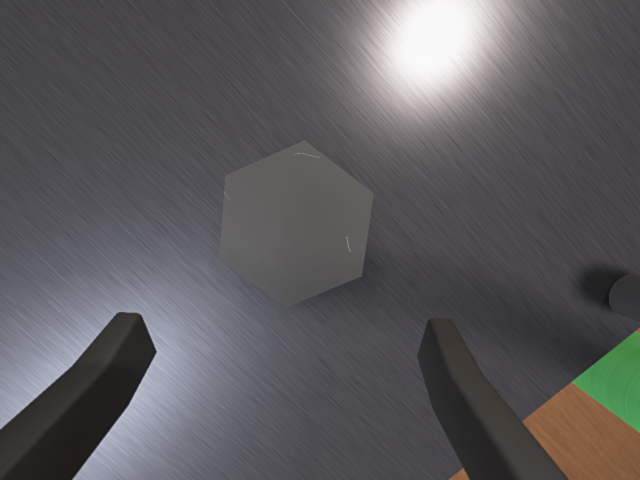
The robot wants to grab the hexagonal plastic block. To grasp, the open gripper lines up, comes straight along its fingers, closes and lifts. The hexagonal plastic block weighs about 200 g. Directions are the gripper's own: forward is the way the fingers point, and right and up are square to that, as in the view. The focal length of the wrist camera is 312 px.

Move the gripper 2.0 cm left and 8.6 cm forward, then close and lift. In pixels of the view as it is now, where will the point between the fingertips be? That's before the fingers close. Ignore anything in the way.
[266, 221]

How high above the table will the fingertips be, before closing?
1.7 cm

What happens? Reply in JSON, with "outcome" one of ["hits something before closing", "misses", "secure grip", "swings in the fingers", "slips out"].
{"outcome": "hits something before closing"}

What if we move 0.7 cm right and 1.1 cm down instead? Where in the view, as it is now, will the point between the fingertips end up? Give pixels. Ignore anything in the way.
[305, 355]

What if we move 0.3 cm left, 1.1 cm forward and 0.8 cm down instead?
[282, 328]

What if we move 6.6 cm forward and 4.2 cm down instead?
[299, 296]
